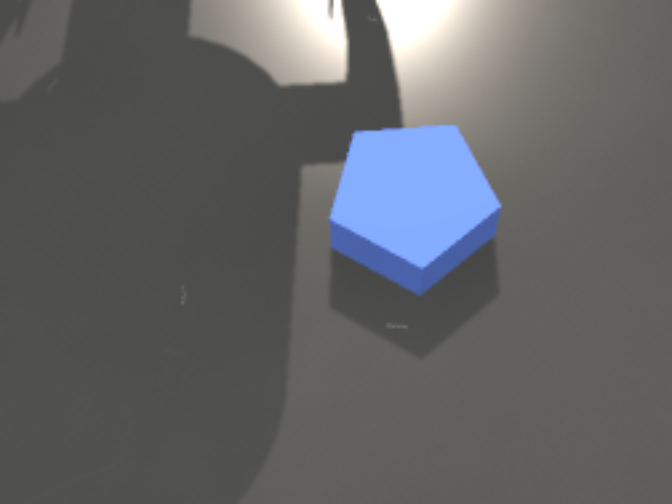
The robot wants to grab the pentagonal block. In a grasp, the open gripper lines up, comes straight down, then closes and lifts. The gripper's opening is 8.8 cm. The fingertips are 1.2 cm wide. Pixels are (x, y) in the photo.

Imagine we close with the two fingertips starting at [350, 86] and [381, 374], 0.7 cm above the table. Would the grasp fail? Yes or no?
No
